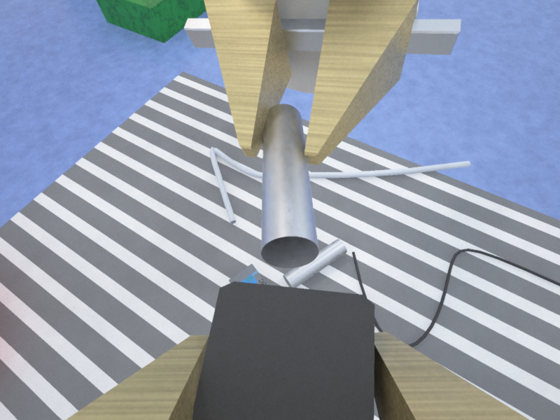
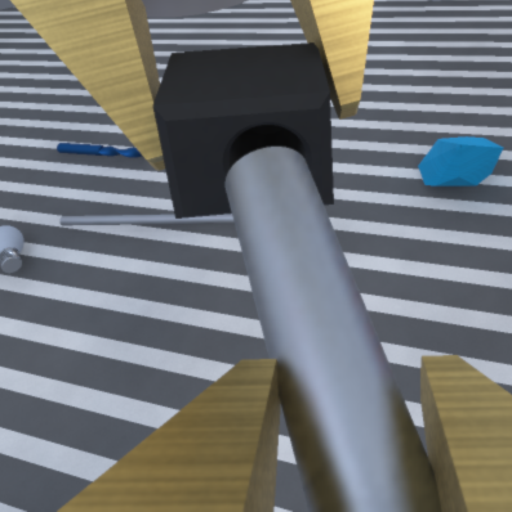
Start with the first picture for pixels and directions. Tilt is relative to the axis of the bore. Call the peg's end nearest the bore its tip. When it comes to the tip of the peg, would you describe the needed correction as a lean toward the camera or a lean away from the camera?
Away

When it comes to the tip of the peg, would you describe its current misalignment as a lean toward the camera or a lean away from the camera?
Toward

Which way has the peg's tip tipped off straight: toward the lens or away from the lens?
Toward the lens, by 16°.

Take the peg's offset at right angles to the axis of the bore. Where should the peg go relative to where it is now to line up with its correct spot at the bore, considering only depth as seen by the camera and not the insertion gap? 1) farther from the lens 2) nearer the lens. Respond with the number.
1

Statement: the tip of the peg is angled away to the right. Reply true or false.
true

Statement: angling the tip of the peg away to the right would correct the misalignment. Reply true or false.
false

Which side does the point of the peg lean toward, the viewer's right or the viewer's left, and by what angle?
The viewer's right, 9°
